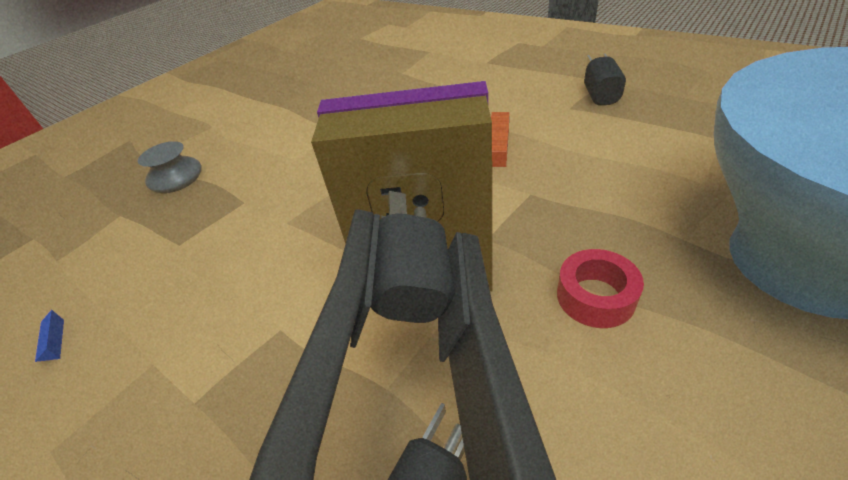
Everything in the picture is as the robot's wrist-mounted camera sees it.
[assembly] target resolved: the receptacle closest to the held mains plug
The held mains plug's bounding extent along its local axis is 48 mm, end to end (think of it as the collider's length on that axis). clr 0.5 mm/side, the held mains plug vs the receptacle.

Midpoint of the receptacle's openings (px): x=406, y=202
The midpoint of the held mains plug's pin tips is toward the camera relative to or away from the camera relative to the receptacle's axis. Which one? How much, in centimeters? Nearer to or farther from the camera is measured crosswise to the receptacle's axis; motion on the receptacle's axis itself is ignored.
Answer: 0.1 cm toward
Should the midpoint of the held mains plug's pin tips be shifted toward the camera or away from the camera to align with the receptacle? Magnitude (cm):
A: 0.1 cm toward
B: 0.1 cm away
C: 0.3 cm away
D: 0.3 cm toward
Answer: B
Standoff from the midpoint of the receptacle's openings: 0.5 cm
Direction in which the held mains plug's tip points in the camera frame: [-0.07, -0.70, 0.71]
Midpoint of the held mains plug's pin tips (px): x=405, y=208
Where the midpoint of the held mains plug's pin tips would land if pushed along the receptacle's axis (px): x=405, y=200
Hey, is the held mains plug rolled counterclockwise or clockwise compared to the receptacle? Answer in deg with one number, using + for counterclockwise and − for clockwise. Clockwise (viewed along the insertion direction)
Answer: -23.5
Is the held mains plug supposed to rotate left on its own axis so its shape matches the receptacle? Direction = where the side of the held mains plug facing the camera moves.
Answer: Yes
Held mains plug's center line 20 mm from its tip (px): x=408, y=243
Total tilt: 4.0 degrees
